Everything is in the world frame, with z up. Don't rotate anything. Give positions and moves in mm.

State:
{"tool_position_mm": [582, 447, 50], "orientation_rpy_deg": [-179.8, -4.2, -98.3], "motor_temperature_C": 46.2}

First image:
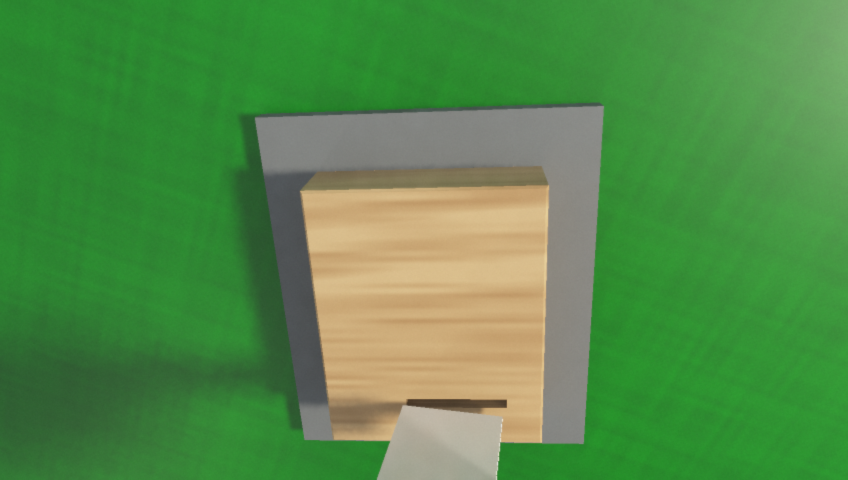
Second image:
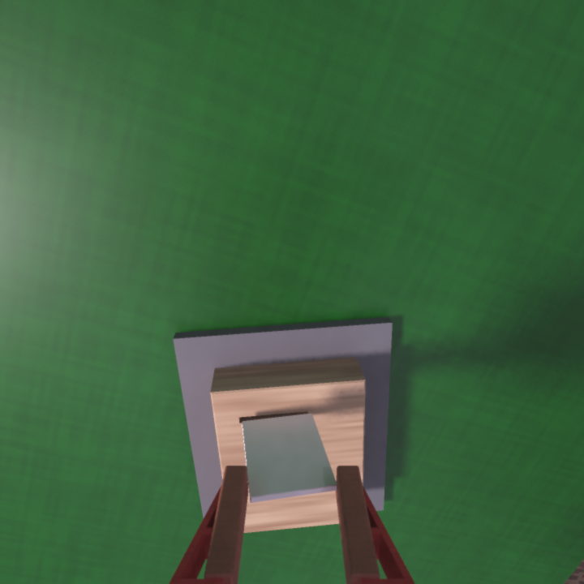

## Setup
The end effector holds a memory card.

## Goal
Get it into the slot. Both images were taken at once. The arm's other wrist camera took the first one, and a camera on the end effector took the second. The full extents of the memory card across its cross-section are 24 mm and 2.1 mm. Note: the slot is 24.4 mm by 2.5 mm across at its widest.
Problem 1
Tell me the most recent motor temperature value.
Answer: 46.2 C
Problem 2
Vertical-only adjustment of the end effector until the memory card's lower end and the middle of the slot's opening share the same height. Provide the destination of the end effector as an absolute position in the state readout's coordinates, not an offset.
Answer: [582, 447, 47]
